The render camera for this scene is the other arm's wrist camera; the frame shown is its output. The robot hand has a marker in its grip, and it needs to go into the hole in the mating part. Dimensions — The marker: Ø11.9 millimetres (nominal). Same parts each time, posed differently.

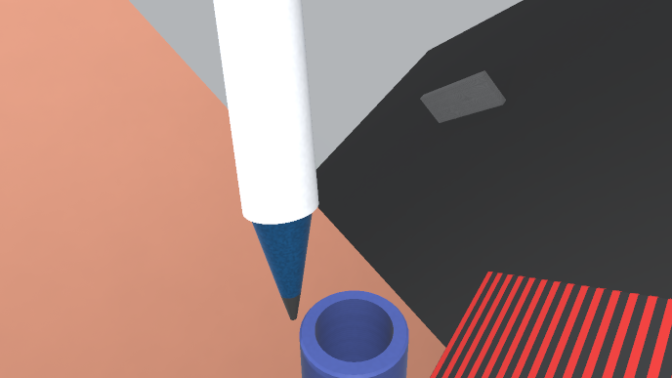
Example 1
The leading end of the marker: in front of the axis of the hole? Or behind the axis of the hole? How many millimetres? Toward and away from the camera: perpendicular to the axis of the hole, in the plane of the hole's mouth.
2.9 mm behind
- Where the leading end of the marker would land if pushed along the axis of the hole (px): [293, 318]

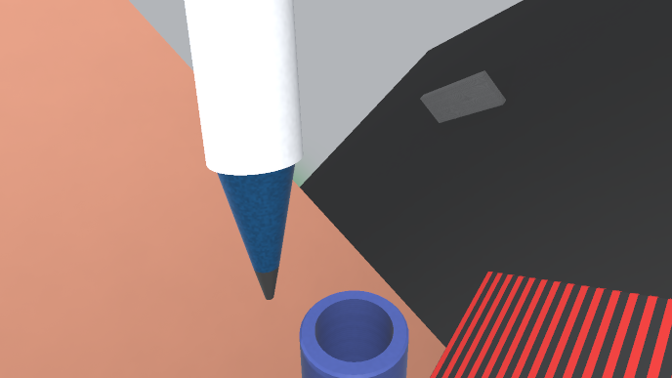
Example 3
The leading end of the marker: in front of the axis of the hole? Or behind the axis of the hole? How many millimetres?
5.3 mm in front
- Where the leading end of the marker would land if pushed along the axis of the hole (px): [275, 363]

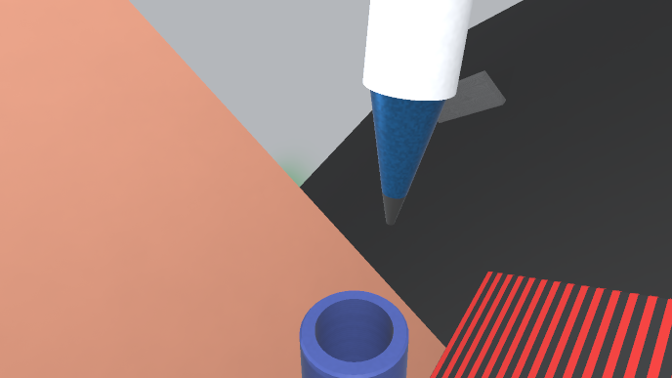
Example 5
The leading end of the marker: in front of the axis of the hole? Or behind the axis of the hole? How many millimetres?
0.6 mm in front
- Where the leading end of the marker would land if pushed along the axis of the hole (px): [386, 332]

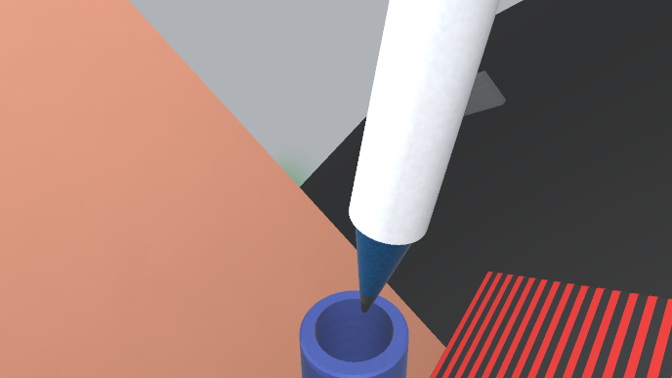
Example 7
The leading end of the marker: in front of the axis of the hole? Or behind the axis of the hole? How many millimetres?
2.7 mm behind
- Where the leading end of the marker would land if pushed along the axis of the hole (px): [364, 315]

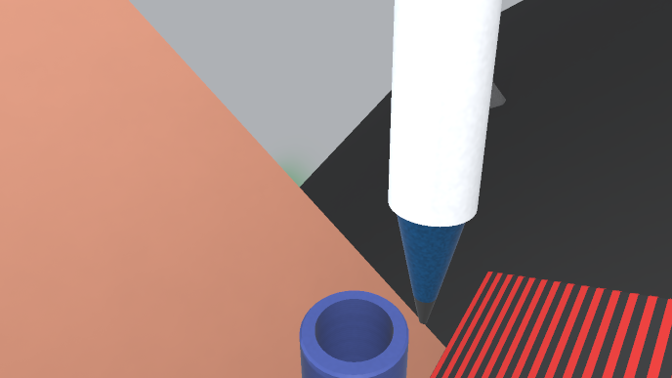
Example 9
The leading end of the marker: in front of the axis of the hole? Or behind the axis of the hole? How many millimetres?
2.7 mm in front
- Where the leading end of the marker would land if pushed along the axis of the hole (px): [421, 347]

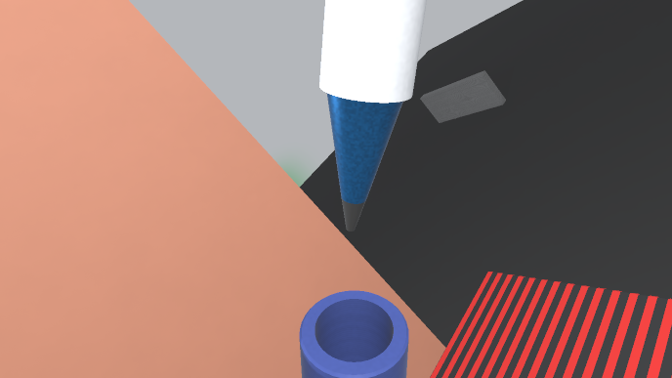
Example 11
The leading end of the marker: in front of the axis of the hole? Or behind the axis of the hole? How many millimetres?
2.0 mm in front
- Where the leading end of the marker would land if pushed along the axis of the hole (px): [350, 337]

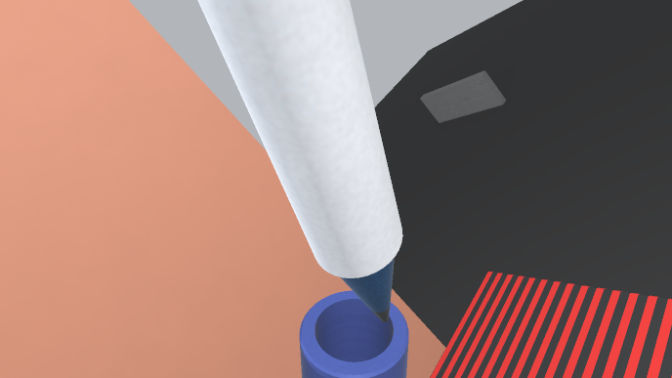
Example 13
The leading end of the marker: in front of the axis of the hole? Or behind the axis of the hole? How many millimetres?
1.5 mm in front
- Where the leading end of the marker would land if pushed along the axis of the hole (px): [384, 335]

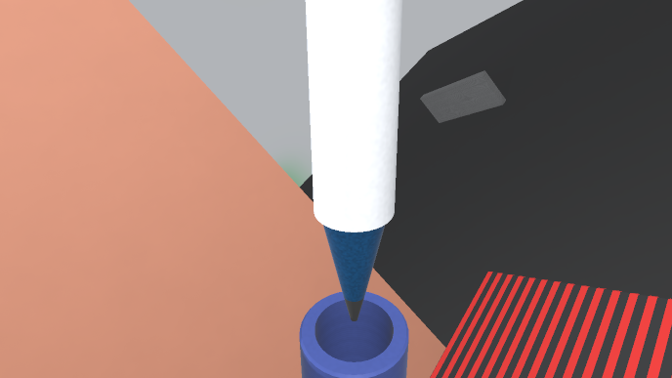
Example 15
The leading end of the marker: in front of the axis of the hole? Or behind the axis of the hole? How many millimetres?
0.0 mm
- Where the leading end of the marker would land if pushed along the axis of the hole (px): [354, 327]
